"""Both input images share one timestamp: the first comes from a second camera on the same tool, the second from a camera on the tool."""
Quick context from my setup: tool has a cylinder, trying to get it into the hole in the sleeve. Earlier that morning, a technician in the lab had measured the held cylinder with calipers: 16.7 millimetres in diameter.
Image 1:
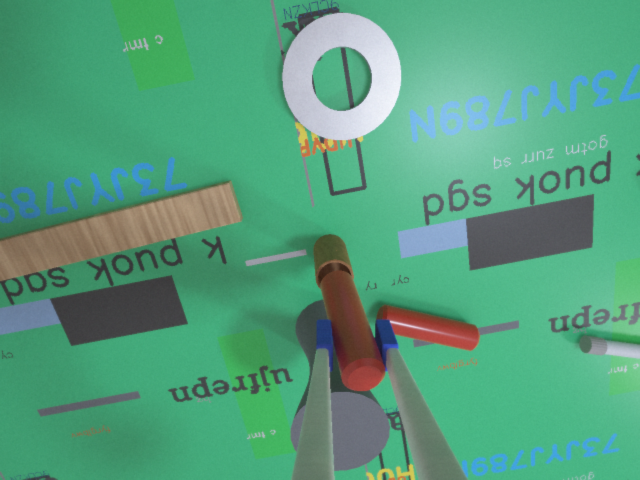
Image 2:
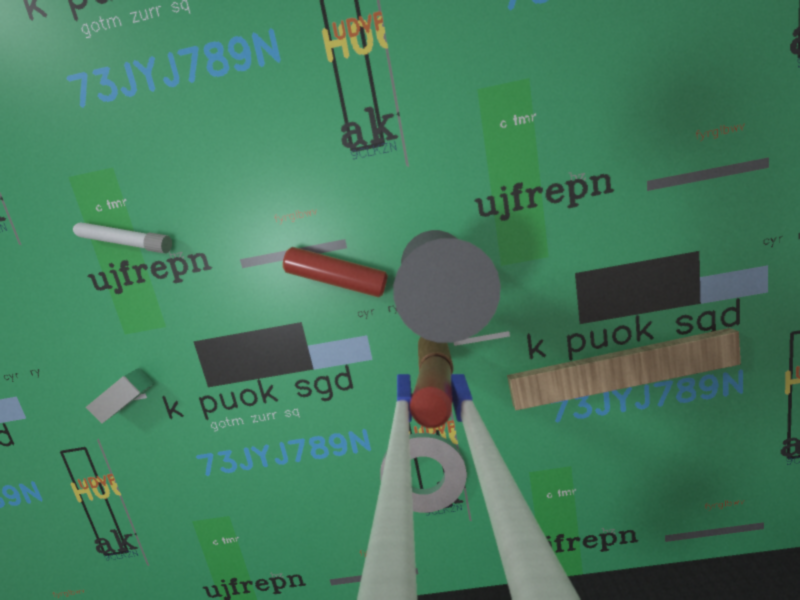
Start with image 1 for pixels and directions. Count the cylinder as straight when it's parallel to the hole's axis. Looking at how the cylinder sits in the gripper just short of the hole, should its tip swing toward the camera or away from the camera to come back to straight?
Its tip should swing 10° away from the camera.
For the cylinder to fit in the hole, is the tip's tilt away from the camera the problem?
No
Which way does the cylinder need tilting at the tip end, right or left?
Right
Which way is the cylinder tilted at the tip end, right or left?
Left
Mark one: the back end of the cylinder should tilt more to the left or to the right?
left
